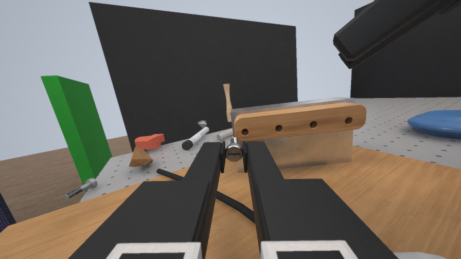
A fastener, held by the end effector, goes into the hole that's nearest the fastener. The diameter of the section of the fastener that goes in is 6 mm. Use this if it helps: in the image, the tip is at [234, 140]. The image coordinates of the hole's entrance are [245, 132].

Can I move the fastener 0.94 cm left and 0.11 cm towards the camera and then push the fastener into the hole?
Not yet. That move goes the wrong way. Shift the fastener 0.94 cm right and 0.11 cm towards the camera. Then slide it straight in.
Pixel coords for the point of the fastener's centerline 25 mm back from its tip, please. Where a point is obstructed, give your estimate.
[234, 154]
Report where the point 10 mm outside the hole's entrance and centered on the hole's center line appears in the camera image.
[245, 135]
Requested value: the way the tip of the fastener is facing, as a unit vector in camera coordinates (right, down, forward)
[0.00, -0.24, 0.97]
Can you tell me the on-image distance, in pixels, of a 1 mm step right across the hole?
1.1
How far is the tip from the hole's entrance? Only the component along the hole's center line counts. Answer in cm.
Hard to tell from this far: probably 1.10 to 2.60 cm. A closer look would settle it.
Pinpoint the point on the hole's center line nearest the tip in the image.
[246, 138]
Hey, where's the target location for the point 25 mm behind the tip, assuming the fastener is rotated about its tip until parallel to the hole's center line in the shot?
[233, 153]
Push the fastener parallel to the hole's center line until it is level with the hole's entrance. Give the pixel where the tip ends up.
[234, 134]
